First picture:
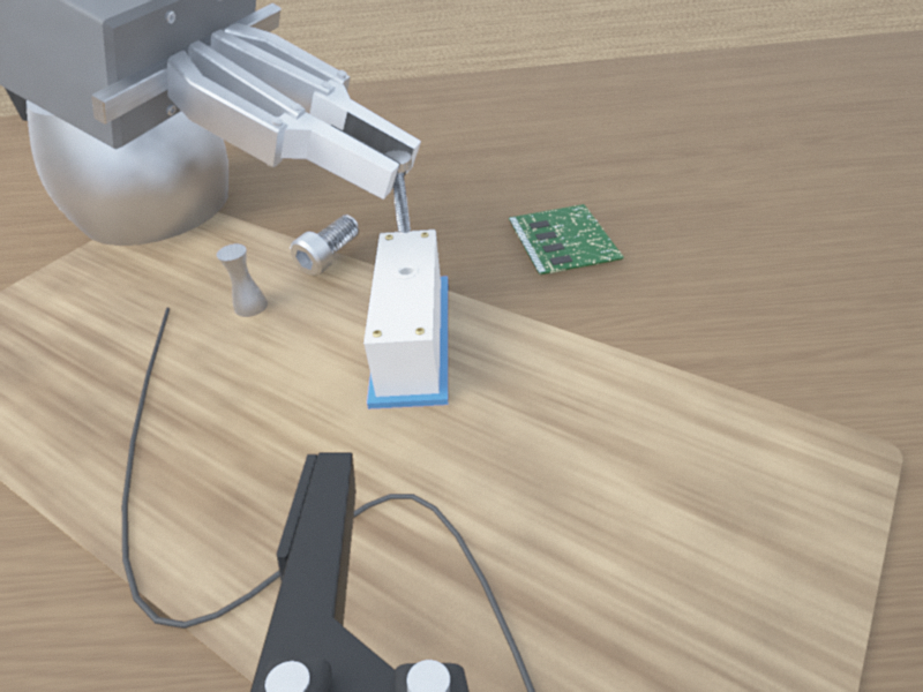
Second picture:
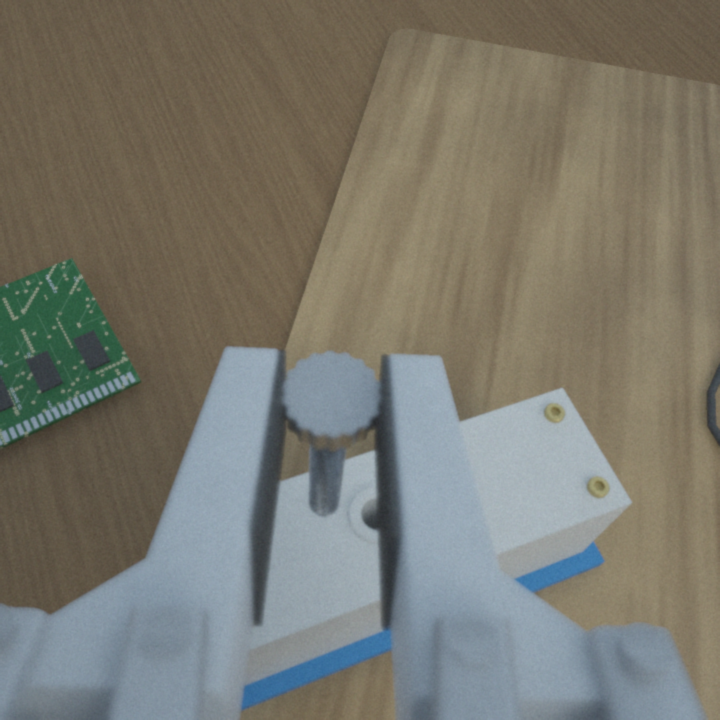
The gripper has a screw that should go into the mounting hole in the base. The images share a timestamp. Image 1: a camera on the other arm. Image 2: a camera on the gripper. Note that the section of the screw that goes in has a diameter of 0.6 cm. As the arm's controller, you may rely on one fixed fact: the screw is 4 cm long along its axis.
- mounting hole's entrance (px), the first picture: [406, 270]
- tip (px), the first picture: [404, 231]
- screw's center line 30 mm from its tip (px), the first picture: [397, 176]
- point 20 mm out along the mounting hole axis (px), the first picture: [401, 236]
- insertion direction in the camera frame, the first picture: [0.07, 0.73, 0.68]
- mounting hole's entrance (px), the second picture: [378, 512]
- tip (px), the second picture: [324, 502]
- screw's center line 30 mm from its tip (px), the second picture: [329, 425]
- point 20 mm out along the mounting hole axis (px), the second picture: [386, 474]
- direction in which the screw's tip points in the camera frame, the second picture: [-0.07, 0.56, 0.83]
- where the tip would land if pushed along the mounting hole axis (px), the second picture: [323, 530]
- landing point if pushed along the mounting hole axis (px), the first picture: [408, 256]

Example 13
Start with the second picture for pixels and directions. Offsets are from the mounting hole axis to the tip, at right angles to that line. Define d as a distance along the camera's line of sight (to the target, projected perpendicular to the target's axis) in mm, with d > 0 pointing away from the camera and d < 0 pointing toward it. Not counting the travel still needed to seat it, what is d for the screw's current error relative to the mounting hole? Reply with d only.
-5

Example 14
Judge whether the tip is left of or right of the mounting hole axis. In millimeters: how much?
left, 11 mm
